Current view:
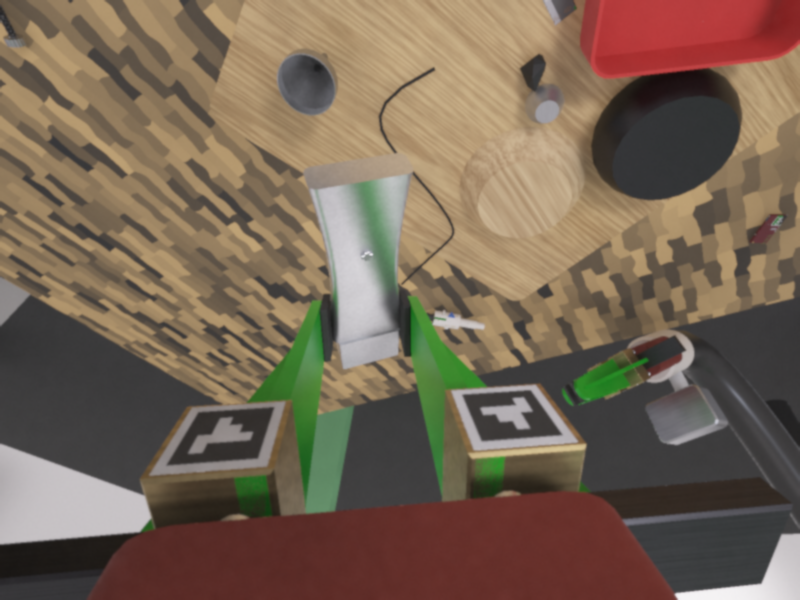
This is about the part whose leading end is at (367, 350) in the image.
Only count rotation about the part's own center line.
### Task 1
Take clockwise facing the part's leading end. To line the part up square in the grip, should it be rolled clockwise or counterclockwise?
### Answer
Counterclockwise

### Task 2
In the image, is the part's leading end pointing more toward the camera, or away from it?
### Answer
Away

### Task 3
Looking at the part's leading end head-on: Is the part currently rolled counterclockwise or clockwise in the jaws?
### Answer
Clockwise

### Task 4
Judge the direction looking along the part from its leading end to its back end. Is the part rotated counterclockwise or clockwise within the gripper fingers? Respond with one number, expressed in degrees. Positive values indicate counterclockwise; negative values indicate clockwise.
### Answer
-13.3

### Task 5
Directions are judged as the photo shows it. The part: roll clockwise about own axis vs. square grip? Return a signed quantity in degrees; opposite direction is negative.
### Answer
-13.3
